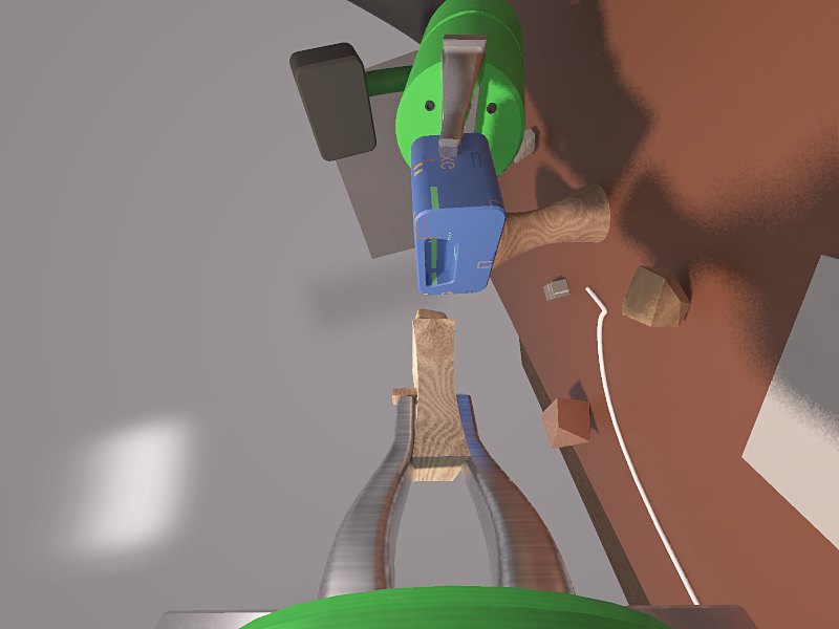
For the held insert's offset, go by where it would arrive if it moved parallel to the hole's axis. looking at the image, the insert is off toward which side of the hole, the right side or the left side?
the left side
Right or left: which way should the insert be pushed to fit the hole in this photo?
It should be pushed to the right.
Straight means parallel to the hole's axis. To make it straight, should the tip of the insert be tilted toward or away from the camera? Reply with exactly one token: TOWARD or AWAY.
TOWARD
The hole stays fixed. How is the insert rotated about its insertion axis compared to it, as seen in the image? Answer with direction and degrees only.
clockwise 3.7 degrees
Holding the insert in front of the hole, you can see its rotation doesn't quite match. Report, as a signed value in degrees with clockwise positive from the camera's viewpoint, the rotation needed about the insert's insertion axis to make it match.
-3.7 degrees
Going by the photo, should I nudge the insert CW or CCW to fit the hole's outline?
Nudge it 3.7° CCW.
